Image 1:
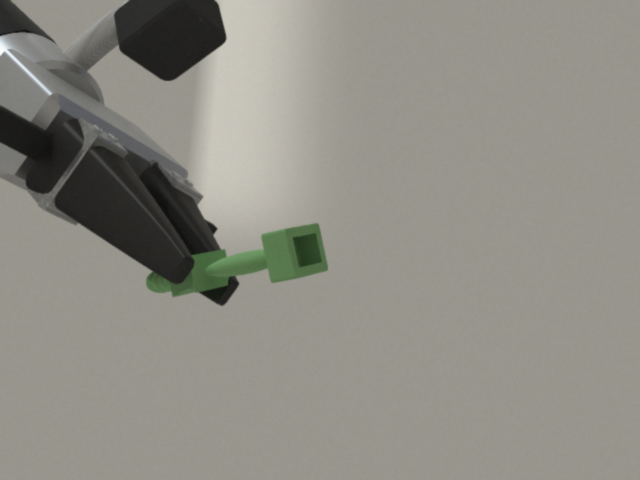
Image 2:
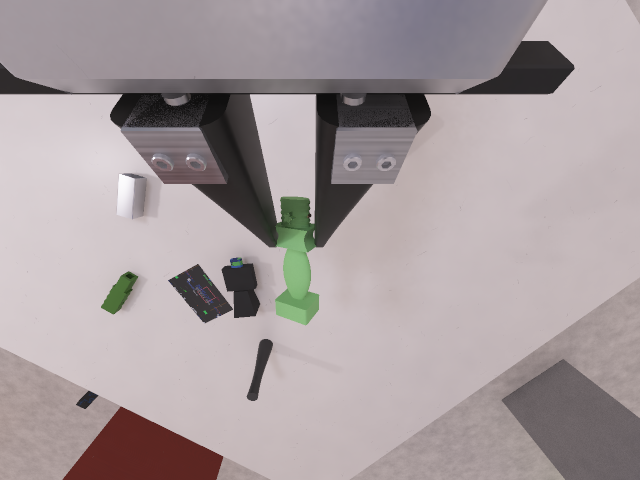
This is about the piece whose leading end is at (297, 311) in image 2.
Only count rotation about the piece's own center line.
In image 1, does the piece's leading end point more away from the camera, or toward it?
toward
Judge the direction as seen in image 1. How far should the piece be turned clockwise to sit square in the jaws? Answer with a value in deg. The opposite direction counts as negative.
27.2
